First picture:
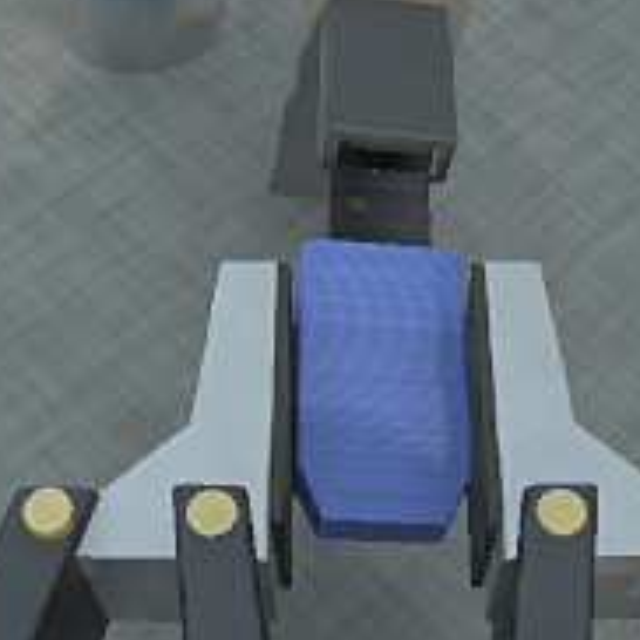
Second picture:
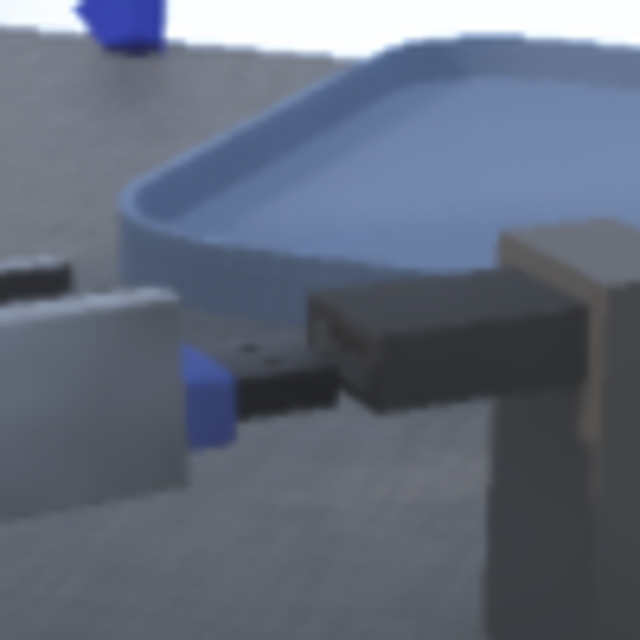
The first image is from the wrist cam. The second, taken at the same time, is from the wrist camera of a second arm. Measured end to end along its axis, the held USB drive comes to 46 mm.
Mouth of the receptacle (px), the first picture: (387, 157)
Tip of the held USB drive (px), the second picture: (312, 369)

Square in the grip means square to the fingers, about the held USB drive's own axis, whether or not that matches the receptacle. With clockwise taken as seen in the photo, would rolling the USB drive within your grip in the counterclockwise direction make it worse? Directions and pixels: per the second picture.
No

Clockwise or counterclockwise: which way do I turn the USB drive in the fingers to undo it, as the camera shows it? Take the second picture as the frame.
counterclockwise
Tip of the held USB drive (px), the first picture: (376, 180)

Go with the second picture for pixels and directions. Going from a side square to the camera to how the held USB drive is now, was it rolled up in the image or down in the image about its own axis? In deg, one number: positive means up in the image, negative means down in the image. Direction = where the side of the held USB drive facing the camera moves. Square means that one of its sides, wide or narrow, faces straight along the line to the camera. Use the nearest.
-19
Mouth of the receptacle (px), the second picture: (339, 352)
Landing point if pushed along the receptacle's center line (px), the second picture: (334, 366)
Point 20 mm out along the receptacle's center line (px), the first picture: (391, 293)
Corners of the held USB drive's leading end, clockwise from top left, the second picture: (286, 332), (340, 363), (339, 408), (286, 375)
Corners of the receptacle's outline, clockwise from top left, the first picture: (340, 138), (441, 149), (433, 175), (334, 164)
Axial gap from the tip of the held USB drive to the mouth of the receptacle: 2 mm

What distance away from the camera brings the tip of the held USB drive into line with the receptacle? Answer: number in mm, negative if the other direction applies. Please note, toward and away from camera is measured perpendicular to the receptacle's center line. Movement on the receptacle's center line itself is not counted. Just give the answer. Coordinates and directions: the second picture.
-2
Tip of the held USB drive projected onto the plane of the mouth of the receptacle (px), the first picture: (375, 165)

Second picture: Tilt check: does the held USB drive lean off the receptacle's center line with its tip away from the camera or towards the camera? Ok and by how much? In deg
0 degrees

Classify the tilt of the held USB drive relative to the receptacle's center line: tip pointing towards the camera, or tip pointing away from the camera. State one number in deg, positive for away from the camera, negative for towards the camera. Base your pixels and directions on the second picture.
0

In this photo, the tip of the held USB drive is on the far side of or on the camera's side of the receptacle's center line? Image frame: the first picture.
Far side

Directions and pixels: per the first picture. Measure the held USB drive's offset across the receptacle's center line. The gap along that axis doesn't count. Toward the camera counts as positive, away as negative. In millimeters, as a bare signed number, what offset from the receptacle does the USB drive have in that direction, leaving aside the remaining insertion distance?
-2
